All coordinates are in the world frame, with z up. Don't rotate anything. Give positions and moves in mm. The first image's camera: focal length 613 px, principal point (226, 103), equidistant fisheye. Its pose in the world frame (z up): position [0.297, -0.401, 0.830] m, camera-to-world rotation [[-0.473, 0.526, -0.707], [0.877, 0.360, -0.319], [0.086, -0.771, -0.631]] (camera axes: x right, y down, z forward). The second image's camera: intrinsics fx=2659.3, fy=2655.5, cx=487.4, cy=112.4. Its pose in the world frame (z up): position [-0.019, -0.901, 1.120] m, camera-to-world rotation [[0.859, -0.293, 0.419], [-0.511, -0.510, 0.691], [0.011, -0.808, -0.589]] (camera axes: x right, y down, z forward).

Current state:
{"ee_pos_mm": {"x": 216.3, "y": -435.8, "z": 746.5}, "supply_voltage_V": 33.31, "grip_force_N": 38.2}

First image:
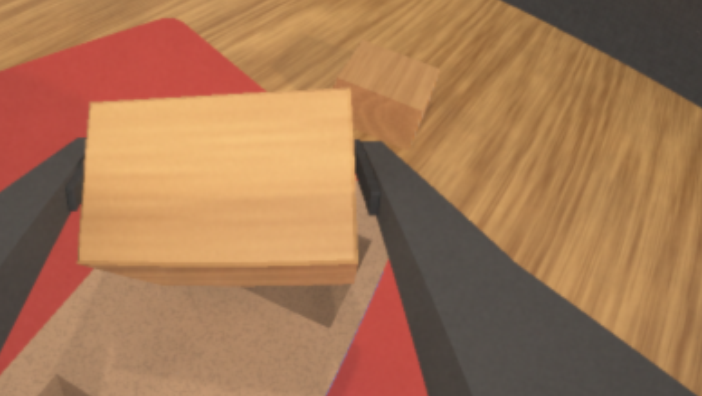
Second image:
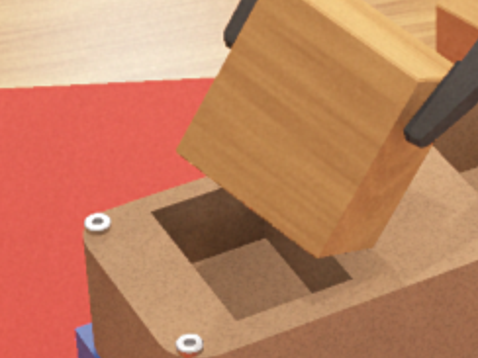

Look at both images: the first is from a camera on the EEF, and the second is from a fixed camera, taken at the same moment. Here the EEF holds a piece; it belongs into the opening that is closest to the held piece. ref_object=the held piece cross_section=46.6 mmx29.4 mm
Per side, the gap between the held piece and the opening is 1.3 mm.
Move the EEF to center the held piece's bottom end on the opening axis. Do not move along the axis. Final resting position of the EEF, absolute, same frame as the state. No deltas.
{"x": 210.1, "y": -433.8, "z": 746.5}
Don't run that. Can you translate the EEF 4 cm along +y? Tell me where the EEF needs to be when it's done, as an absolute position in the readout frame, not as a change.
{"x": 216.3, "y": -395.8, "z": 746.5}
